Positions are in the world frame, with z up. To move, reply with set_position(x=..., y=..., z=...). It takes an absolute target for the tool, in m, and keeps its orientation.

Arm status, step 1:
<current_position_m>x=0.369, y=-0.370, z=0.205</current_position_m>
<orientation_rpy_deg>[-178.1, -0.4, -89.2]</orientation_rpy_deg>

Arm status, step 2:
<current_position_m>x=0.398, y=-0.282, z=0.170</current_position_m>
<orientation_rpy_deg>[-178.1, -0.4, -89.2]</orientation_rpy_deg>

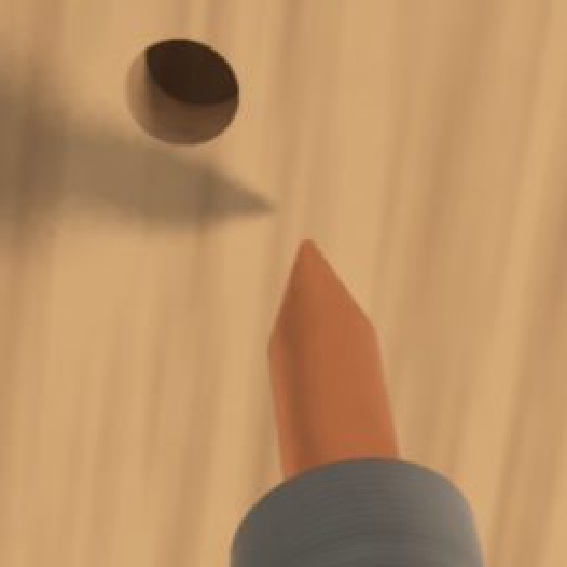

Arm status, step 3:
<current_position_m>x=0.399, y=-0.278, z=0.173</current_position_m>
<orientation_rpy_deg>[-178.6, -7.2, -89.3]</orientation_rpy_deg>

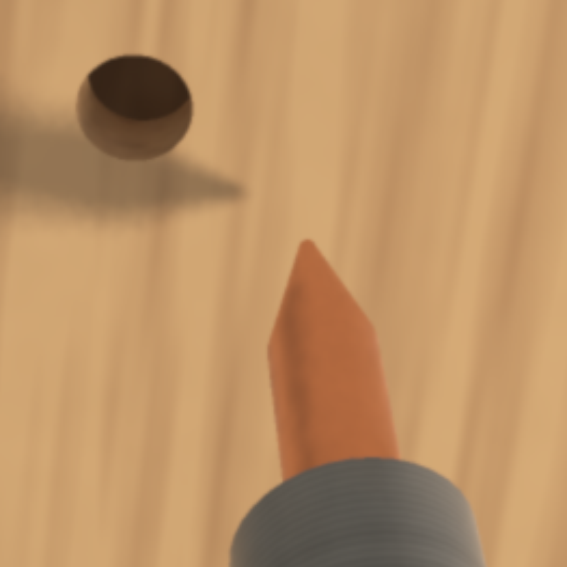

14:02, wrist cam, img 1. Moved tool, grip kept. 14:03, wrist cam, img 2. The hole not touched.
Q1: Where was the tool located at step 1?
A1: x=0.369, y=-0.370, z=0.205

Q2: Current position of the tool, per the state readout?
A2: x=0.399, y=-0.278, z=0.173
